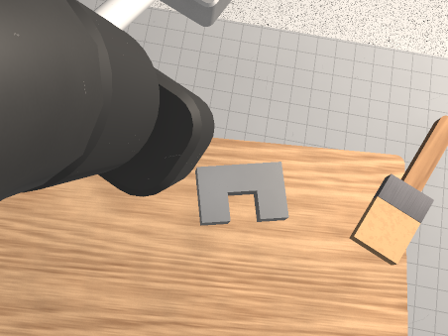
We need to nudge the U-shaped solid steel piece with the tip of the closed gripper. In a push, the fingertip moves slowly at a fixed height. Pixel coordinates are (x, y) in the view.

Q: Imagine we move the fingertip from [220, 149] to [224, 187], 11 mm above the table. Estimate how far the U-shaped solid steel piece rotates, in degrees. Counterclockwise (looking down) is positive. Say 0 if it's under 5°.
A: 32
